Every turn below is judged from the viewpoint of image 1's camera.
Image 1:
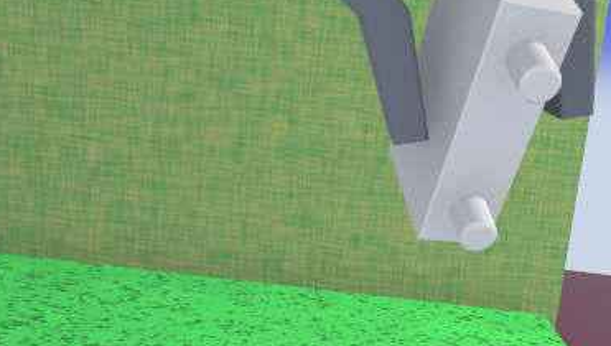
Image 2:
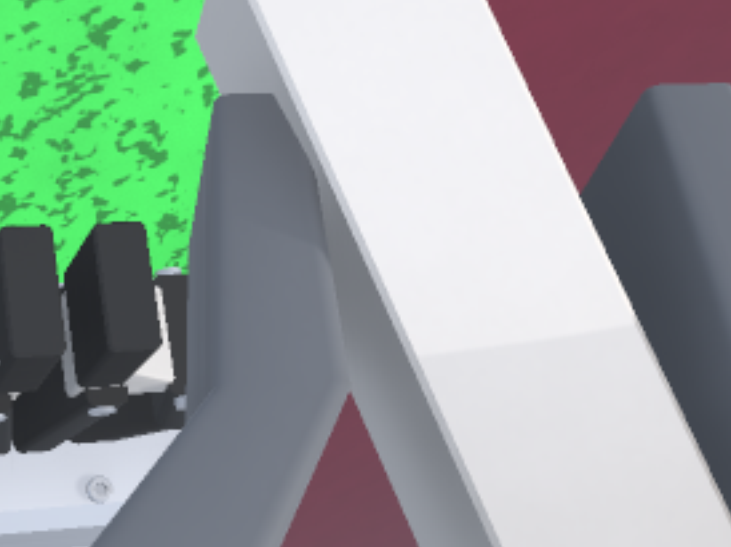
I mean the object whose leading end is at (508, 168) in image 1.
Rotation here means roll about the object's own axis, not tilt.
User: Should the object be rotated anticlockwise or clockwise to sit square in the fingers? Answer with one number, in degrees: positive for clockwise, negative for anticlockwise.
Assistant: -21
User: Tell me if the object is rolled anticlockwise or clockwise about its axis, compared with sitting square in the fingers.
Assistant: Clockwise
